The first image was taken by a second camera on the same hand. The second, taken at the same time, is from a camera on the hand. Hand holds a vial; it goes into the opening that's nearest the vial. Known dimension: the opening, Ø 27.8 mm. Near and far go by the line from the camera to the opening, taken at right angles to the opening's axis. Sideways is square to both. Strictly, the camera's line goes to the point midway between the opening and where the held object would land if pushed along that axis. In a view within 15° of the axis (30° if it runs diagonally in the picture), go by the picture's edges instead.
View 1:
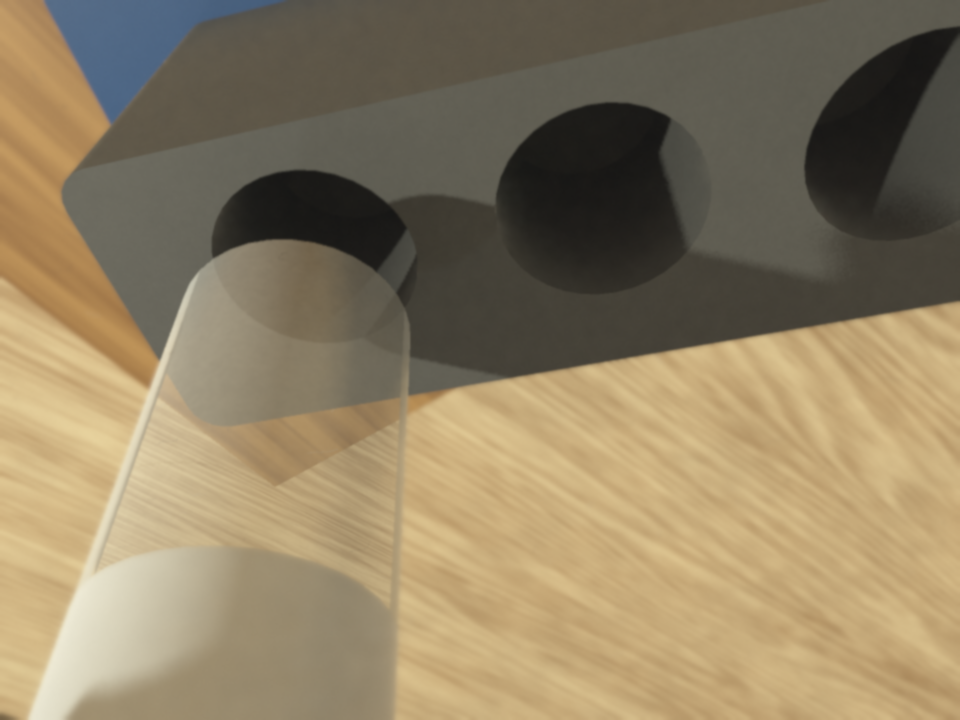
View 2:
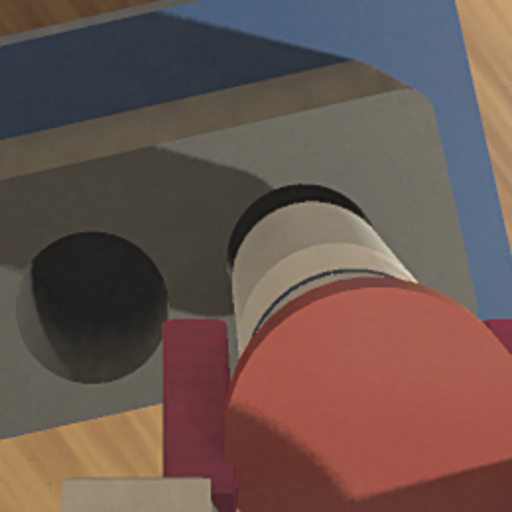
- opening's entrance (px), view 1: [315, 263]
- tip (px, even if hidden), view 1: [298, 327]
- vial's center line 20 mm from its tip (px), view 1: [274, 452]
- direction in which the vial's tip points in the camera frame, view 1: [-0.04, -0.68, 0.73]
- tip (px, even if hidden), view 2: [312, 282]
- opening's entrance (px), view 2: [303, 260]
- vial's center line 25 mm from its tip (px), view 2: [327, 316]
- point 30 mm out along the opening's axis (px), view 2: [325, 307]
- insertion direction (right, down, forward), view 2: [0.00, -0.02, 1.00]
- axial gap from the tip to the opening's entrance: 14.5 mm
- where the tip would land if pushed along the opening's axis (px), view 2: [302, 260]
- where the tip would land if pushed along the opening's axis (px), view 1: [317, 262]

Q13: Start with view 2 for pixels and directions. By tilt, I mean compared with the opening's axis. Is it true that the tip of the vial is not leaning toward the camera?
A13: Yes

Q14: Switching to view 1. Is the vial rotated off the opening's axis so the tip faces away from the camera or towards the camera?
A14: towards

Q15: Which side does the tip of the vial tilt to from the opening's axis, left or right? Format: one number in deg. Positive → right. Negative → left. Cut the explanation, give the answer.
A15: -3.0

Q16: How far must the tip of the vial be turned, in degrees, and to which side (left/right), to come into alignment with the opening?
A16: 3.0 degrees, right
